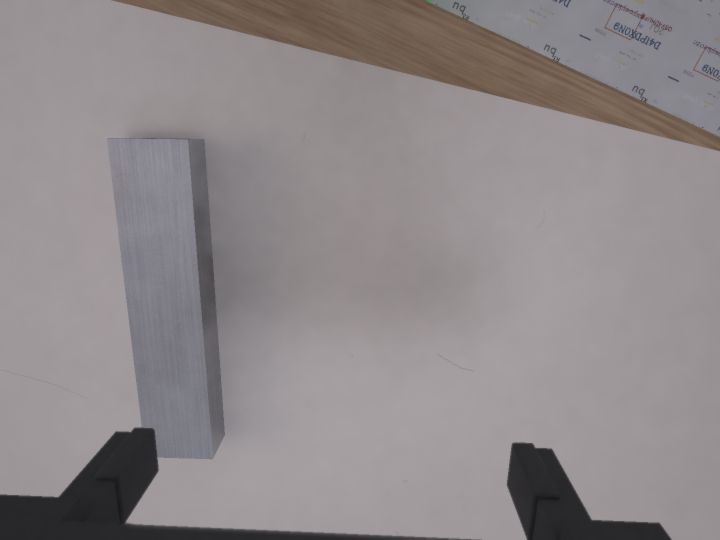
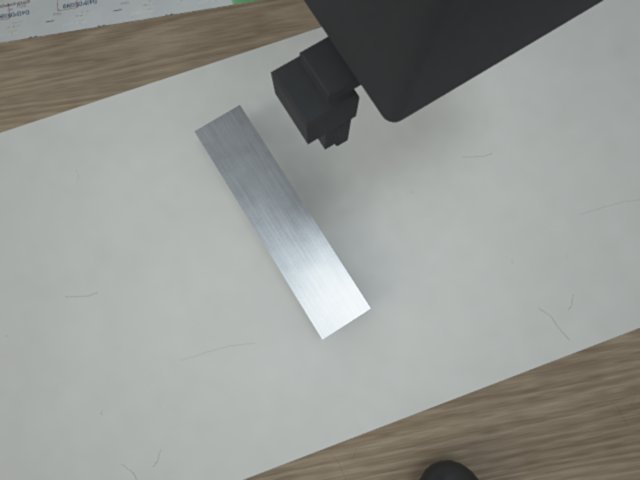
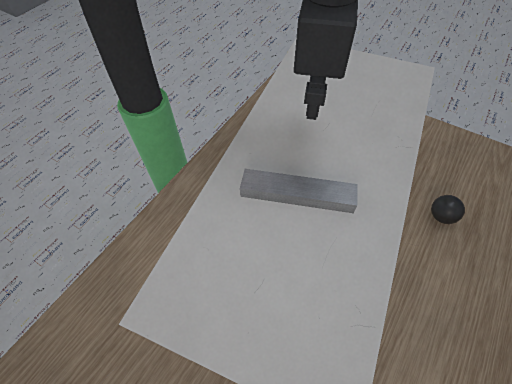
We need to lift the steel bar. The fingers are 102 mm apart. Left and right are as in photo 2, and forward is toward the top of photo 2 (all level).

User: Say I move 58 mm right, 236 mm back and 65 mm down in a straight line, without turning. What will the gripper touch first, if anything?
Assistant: Nothing
